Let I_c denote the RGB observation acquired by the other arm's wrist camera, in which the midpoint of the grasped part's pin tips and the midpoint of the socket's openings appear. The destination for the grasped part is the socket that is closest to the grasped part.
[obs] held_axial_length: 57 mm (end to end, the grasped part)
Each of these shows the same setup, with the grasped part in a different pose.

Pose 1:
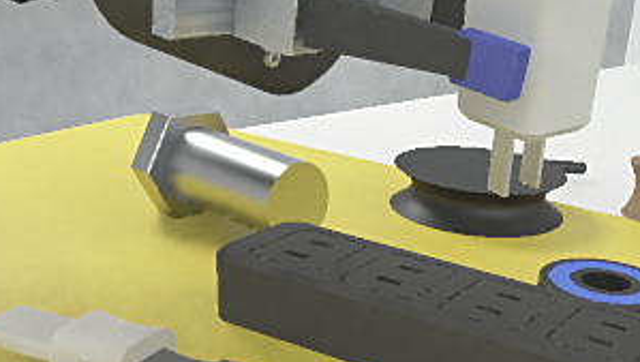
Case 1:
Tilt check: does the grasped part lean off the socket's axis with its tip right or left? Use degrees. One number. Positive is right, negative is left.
-0.5

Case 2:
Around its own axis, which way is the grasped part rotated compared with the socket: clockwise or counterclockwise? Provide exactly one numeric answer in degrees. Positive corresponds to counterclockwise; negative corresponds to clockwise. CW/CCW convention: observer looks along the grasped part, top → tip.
-17.9

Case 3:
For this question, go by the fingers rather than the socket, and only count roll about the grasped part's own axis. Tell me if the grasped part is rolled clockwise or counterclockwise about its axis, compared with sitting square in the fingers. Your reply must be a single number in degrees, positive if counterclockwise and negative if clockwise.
-17.8

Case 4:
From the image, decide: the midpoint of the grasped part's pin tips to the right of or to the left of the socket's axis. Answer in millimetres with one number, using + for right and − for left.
0

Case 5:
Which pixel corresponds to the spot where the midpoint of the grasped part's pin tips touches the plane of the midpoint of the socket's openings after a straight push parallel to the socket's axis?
[499, 299]

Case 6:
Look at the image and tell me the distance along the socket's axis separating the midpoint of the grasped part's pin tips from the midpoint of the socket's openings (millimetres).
32 mm

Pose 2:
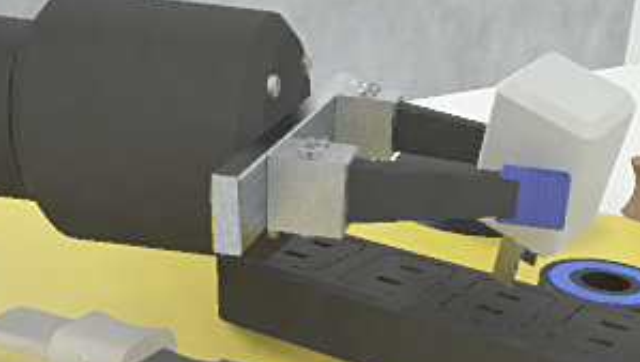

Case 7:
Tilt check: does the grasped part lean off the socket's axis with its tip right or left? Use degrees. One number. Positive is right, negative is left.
-7.8

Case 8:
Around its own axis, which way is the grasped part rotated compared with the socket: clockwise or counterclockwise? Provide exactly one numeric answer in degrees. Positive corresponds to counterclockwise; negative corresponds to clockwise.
-4.6

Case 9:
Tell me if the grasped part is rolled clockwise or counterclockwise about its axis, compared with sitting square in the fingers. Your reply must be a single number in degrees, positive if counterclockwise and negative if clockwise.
-25.3

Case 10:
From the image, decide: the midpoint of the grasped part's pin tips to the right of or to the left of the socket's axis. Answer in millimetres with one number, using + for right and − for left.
3

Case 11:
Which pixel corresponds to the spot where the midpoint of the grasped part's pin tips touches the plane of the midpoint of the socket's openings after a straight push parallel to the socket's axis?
[508, 305]

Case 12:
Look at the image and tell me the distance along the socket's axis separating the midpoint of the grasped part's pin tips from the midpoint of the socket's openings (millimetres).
10 mm

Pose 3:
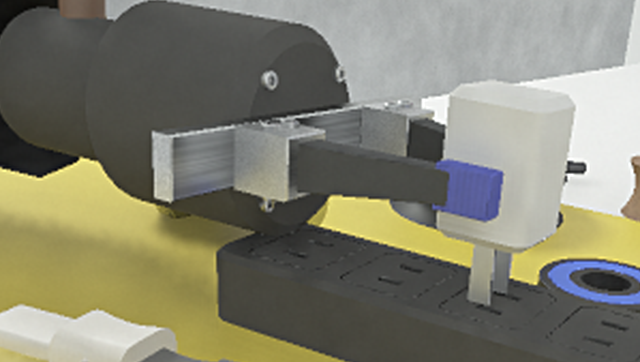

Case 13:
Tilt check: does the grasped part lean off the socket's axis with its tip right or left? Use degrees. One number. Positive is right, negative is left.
-0.7

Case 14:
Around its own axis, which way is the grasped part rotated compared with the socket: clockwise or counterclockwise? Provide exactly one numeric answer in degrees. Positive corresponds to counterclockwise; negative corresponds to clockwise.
0.5

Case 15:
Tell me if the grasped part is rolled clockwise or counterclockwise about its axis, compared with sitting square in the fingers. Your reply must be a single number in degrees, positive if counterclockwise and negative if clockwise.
0.5

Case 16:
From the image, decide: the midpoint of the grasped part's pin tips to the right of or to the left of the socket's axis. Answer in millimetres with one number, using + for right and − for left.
-3

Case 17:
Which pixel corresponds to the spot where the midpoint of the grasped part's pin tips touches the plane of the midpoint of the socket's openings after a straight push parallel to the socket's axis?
[487, 299]

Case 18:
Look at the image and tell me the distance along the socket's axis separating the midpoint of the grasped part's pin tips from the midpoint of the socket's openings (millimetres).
0 mm

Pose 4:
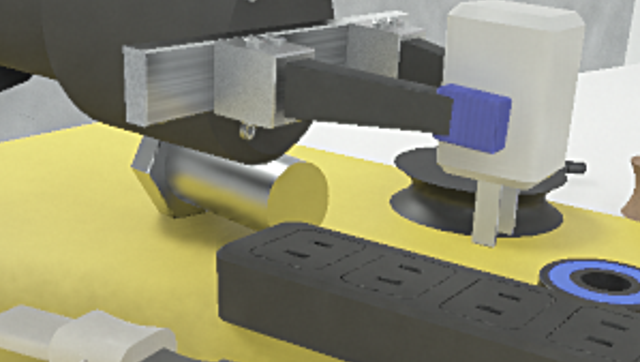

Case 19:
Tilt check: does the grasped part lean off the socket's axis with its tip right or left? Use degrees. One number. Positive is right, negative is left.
0.0

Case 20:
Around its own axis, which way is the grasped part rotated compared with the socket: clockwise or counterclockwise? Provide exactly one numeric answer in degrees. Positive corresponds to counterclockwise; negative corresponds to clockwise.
2.8

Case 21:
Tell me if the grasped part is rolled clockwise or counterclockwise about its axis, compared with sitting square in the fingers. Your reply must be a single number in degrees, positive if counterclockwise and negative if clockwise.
0.0

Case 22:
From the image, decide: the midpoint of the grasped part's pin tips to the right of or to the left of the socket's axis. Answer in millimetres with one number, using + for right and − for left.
-4

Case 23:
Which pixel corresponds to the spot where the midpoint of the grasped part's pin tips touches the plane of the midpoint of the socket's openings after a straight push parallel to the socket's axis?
[484, 312]

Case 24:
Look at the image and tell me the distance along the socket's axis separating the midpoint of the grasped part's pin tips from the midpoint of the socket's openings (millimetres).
21 mm

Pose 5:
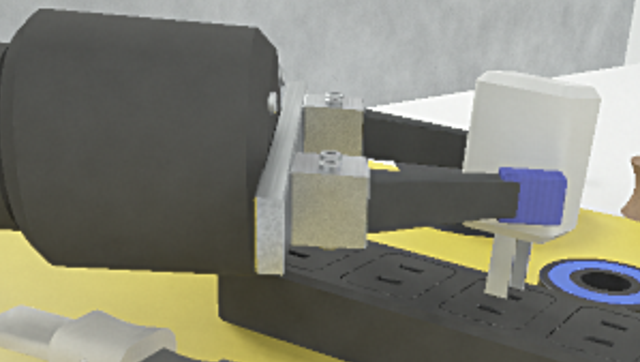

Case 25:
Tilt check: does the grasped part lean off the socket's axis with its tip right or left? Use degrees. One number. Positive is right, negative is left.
-2.7

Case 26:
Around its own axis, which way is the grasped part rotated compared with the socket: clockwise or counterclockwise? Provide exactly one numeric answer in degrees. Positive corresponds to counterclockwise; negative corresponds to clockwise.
1.6

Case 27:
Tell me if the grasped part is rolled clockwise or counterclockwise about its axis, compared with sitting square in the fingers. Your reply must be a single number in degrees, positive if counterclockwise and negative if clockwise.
-31.7

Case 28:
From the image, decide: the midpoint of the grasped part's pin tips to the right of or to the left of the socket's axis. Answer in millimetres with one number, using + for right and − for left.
1

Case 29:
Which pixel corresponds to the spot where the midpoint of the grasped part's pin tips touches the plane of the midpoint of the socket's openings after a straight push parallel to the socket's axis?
[502, 306]

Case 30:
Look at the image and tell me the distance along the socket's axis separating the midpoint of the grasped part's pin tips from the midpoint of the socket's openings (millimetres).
4 mm

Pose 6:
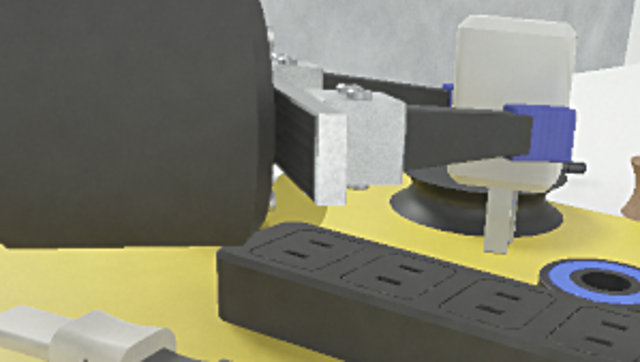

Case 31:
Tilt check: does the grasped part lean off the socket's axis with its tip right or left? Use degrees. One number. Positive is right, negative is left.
1.3

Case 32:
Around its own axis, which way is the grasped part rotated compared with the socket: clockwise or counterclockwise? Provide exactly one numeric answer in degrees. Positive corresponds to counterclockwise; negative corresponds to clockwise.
16.6

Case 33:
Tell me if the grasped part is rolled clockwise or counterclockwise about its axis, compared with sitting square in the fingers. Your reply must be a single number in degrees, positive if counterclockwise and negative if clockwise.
-31.5

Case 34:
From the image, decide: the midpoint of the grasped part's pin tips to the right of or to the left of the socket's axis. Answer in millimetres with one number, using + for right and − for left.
-2

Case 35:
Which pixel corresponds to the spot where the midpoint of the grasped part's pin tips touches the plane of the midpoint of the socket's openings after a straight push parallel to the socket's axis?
[490, 308]

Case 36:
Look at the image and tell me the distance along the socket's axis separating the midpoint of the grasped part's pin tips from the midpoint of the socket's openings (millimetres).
18 mm

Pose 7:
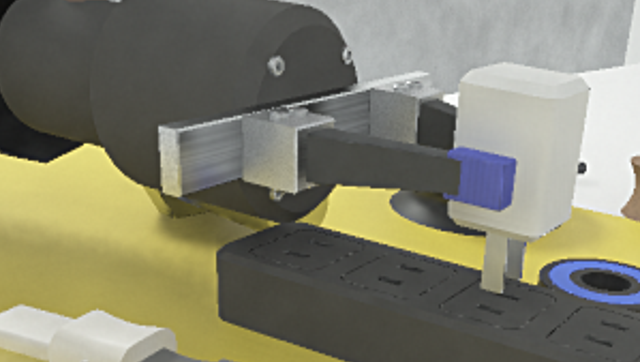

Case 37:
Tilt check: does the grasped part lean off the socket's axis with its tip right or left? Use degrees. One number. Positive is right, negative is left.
0.0

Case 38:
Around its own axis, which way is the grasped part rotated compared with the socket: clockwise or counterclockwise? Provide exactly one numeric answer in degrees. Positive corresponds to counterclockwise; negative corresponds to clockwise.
0.0

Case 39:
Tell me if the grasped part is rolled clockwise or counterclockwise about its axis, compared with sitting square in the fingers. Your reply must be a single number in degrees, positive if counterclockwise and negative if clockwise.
0.0

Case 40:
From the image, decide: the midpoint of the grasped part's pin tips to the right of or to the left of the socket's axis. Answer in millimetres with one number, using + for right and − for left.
0

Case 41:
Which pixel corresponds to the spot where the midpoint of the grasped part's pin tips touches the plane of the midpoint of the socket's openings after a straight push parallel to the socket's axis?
[499, 302]

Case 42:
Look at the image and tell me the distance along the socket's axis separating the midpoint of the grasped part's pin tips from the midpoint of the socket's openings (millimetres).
5 mm

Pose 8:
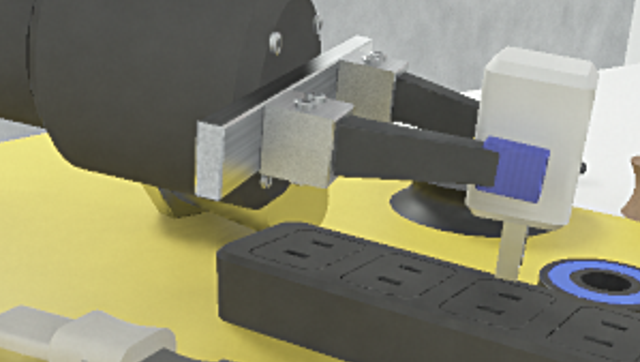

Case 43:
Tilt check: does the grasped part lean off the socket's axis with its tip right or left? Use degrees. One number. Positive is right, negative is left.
-2.6

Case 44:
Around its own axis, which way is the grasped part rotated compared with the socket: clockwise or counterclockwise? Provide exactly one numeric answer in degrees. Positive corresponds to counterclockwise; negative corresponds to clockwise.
17.5

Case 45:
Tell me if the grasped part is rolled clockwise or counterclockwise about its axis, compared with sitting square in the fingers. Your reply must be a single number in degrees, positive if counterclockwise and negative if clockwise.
0.0

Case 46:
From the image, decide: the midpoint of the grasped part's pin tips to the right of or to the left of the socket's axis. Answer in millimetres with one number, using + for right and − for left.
2

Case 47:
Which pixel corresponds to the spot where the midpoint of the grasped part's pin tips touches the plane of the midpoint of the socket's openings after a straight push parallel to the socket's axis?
[504, 301]

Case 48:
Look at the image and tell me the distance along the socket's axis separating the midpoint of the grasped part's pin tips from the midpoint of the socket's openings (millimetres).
9 mm
